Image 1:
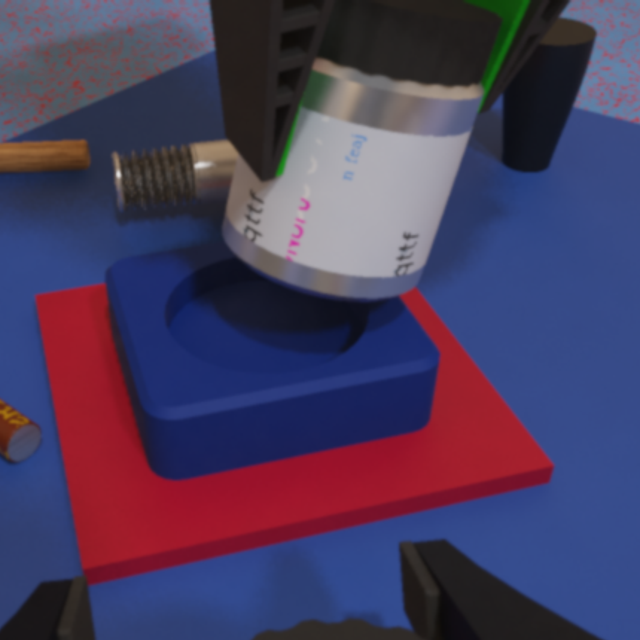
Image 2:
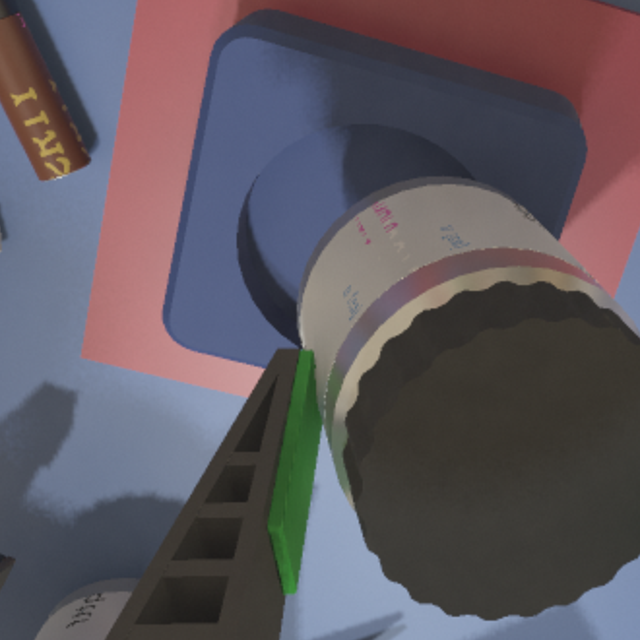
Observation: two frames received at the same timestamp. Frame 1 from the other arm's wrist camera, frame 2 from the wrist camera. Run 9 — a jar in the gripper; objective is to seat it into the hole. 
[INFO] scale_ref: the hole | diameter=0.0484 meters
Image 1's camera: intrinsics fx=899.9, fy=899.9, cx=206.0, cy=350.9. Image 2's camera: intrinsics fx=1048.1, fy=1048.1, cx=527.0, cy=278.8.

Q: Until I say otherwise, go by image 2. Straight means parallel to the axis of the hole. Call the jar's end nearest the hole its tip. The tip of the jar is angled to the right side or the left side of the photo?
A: It is angled to the left side.
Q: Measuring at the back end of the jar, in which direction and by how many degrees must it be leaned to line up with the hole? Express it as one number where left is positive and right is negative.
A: +15°
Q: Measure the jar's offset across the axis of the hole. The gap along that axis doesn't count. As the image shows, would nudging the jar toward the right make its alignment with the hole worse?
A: Yes
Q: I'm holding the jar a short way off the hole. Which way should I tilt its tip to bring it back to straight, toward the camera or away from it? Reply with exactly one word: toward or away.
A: toward
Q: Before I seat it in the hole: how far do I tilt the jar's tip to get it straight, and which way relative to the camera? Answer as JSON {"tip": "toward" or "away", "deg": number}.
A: {"tip": "toward", "deg": 4}
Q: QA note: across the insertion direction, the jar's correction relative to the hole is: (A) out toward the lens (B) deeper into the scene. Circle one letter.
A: A
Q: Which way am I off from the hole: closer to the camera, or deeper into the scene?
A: Deeper into the scene.
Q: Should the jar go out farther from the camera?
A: No
